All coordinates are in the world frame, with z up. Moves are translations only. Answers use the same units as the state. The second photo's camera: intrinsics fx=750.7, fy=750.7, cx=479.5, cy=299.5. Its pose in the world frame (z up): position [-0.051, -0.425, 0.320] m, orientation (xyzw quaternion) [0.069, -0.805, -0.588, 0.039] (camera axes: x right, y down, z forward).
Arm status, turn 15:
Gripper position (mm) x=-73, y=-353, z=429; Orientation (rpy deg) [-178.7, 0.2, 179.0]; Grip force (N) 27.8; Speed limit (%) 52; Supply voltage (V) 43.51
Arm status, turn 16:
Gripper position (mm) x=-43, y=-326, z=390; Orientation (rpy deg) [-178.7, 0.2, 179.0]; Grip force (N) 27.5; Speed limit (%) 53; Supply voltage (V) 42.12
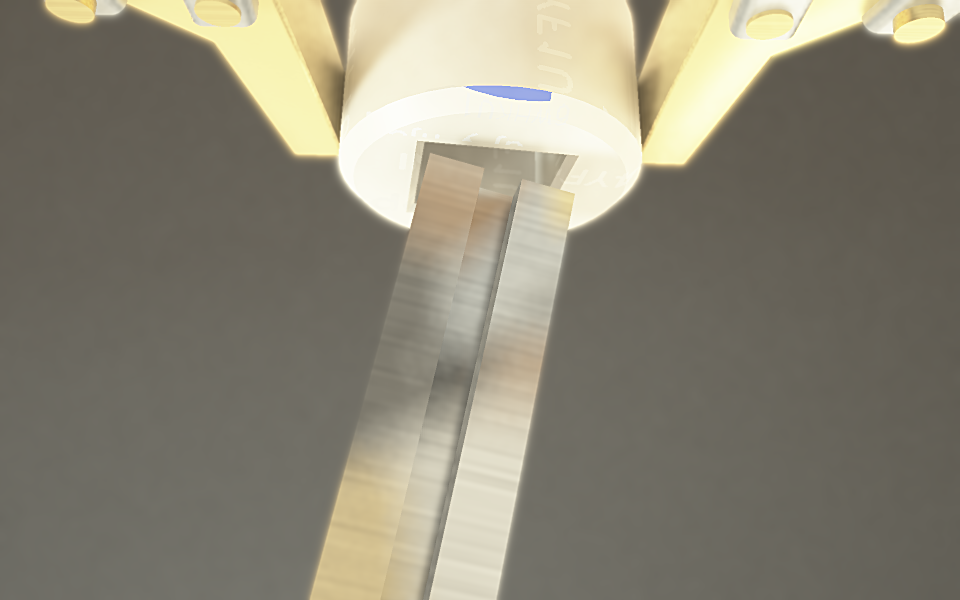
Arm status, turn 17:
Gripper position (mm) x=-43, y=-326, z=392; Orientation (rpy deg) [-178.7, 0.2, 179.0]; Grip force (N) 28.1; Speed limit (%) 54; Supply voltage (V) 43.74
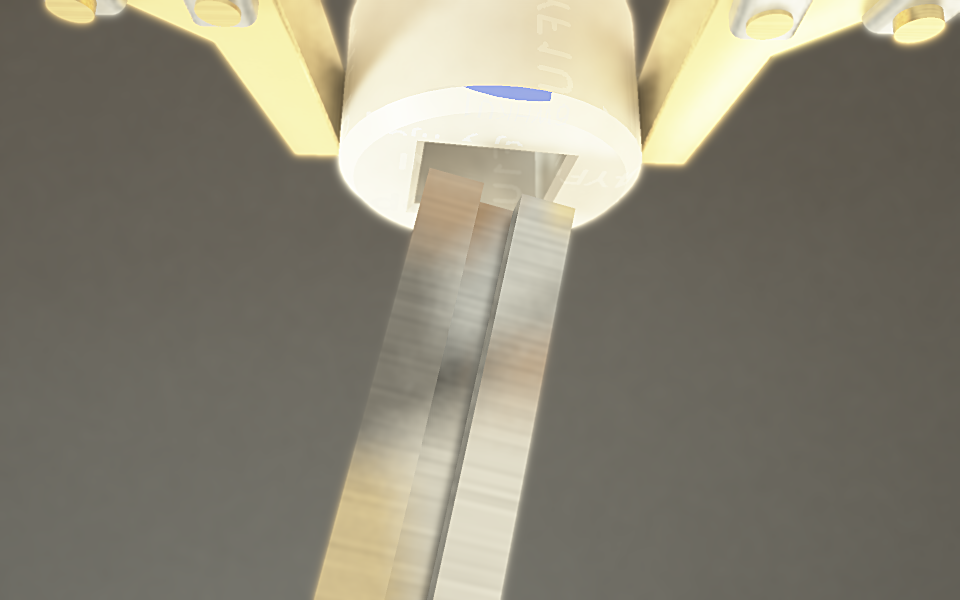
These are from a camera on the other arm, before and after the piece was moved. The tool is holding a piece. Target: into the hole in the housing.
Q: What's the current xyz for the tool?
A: x=-43, y=-326, z=392

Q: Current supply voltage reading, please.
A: 43.74 V
